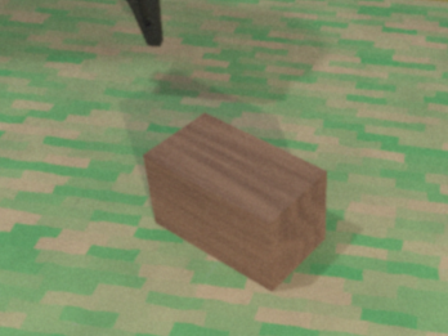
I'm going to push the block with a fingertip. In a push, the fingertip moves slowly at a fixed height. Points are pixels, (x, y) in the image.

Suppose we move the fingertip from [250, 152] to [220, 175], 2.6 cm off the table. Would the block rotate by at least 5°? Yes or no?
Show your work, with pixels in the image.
In the image, it goes mostly left.
The center of mass is at [236, 198]. Projected to the push's height, it's at [237, 202].
The push's line passes above the center of mass.
Pushing left, above the center of mass, turns it counterclockwise.
Answer: Yes
